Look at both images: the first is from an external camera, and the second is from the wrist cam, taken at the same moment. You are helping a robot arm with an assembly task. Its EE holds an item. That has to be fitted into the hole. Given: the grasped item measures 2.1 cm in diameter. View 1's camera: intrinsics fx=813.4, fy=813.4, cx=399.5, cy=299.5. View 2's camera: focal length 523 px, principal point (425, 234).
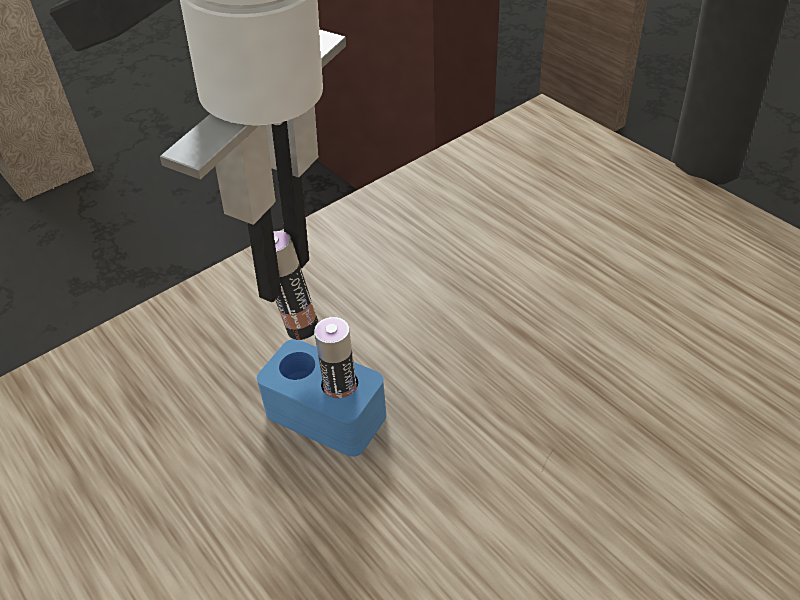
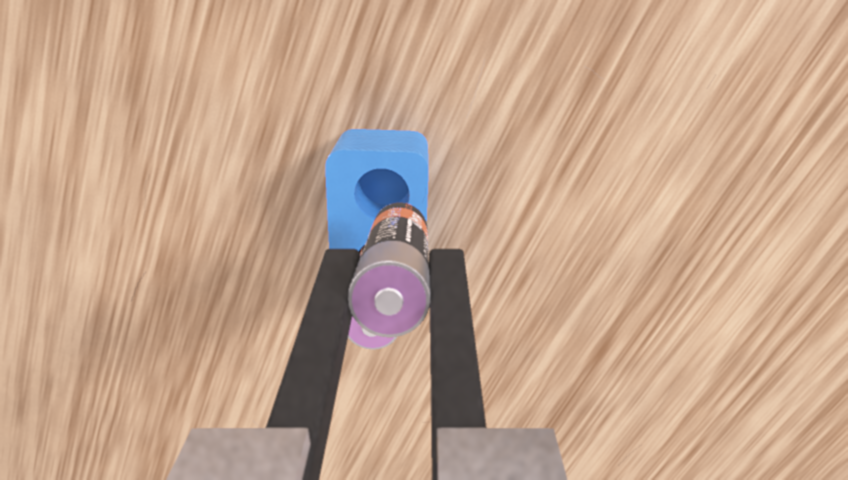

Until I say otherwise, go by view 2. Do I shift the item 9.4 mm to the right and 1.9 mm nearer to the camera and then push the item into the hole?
Not yet. That move goes the wrong way. Tilt the item's rear end 9° further from the camera, pivoting on its leading end. Move the item 9.4 mm to the left and 1.9 mm nearer to the camera. Then push it straight in.

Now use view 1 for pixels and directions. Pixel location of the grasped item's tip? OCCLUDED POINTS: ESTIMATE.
(303, 328)

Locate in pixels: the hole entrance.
(297, 365)

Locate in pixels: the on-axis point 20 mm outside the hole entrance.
(293, 345)

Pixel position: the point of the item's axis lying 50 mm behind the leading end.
(282, 268)

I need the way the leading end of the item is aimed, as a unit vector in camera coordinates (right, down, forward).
[0.18, 0.74, 0.64]

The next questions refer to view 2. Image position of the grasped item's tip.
(400, 229)

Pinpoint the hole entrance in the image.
(382, 195)

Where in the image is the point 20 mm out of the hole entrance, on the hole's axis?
(378, 212)

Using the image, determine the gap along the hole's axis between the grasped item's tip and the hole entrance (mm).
28.3 mm

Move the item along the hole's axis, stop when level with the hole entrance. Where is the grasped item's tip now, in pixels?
(402, 202)

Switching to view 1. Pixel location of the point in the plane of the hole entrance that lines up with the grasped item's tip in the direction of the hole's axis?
(308, 357)
